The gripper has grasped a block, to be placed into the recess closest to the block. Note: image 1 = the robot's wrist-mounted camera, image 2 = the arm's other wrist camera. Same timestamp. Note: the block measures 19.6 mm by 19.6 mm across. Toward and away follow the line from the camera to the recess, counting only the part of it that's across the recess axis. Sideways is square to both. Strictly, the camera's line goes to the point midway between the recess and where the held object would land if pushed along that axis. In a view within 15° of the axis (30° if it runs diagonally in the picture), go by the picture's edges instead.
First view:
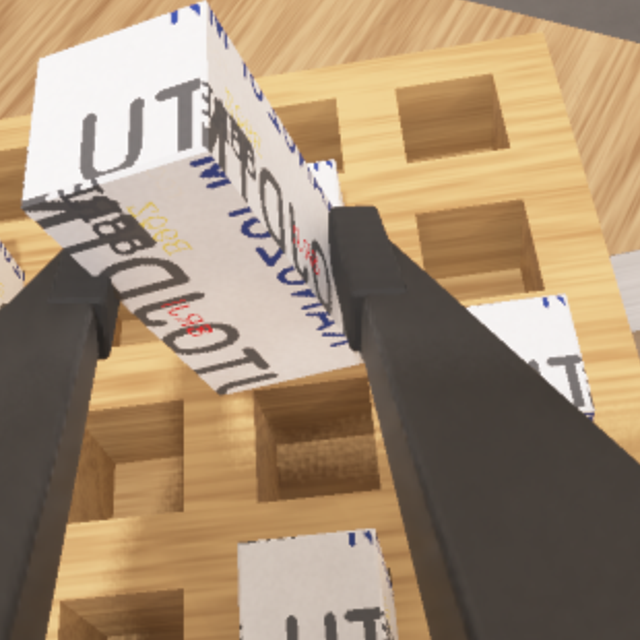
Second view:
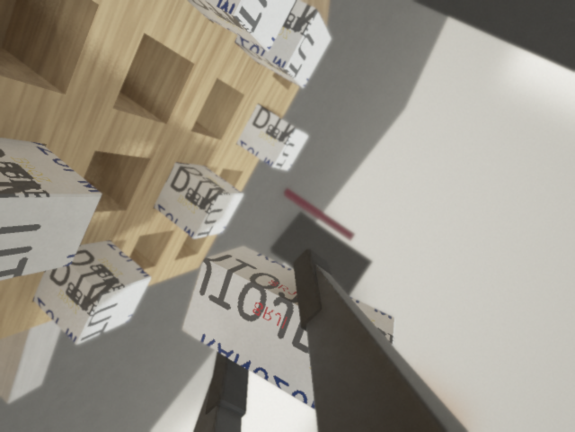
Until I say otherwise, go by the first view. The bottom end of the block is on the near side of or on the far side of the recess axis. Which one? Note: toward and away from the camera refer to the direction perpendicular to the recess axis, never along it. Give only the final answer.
near side
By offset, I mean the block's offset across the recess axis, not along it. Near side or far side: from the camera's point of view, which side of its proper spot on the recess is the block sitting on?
Near side
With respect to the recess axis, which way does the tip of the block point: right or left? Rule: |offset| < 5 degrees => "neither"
right
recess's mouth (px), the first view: (314, 438)
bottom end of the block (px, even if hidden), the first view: (287, 314)
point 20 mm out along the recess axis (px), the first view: (296, 387)
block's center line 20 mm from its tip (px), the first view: (225, 236)
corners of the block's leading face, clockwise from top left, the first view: (222, 272), (347, 238), (361, 361), (224, 393)
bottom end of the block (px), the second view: (213, 283)
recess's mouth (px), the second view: (112, 184)
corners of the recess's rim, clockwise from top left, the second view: (94, 150), (150, 158), (126, 210), (68, 213)
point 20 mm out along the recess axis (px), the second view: (157, 220)
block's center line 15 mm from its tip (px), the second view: (261, 309)
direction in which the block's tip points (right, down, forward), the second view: [-0.88, -0.37, 0.29]
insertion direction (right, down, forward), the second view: [-0.79, -0.56, 0.25]
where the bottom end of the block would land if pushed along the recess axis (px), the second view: (102, 191)
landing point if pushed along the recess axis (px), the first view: (331, 448)
